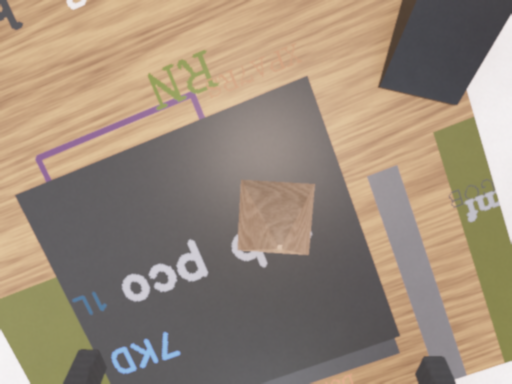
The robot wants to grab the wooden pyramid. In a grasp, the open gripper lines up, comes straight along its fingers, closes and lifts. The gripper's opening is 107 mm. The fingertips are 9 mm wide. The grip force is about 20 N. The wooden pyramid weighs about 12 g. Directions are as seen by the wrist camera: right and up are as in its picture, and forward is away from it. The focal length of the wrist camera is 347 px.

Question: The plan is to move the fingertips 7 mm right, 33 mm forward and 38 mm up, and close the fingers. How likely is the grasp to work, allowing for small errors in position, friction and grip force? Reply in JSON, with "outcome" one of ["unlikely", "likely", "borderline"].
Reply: {"outcome": "likely"}

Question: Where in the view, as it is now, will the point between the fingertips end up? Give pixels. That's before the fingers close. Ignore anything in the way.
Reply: [275, 237]

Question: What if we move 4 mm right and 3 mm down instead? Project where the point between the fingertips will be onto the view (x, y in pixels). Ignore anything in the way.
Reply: [272, 371]

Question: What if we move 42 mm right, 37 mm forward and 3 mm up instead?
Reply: [352, 314]

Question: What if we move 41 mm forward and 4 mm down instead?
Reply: [258, 327]
